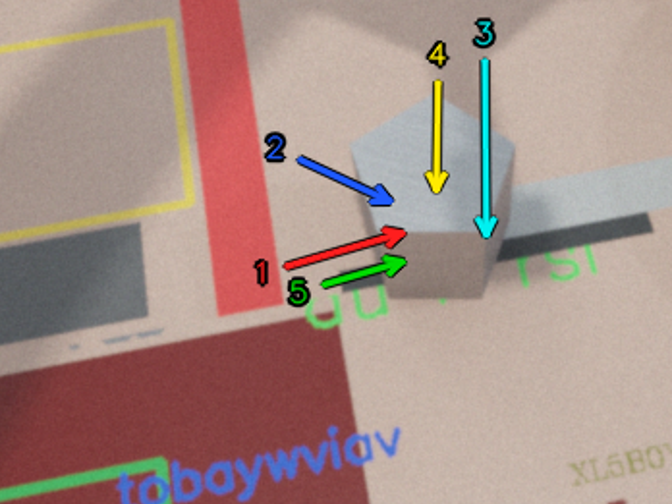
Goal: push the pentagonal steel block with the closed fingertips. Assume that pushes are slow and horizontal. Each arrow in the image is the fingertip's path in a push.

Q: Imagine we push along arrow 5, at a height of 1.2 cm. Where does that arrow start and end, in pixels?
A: From [324, 284] to [402, 261]

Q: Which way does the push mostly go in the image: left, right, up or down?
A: right

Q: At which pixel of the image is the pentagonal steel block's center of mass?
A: [434, 207]

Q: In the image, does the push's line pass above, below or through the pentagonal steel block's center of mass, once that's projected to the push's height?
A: Below it

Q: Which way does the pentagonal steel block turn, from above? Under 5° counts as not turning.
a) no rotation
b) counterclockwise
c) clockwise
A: b
